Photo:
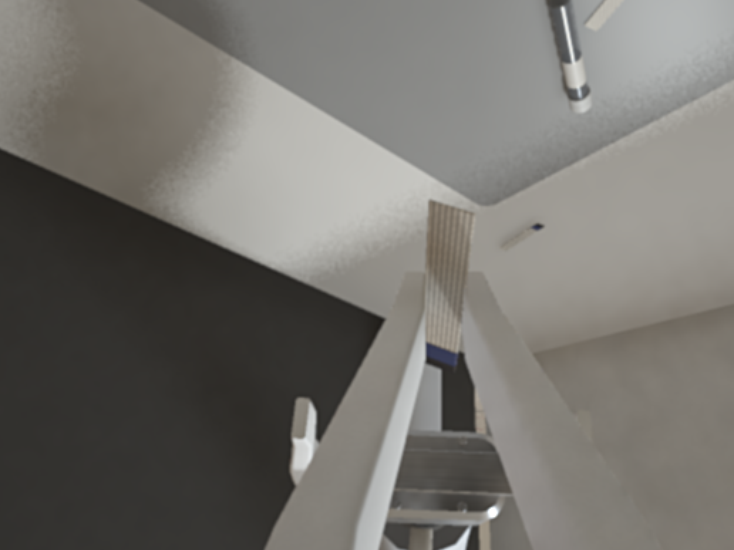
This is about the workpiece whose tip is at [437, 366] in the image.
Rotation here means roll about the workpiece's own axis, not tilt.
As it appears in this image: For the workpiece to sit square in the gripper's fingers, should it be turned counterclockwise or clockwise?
Counterclockwise

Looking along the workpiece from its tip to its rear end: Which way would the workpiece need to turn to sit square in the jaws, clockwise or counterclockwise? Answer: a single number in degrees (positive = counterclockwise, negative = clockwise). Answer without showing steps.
-23

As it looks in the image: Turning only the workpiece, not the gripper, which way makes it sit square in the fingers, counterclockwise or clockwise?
Counterclockwise

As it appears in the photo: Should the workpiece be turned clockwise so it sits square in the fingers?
No
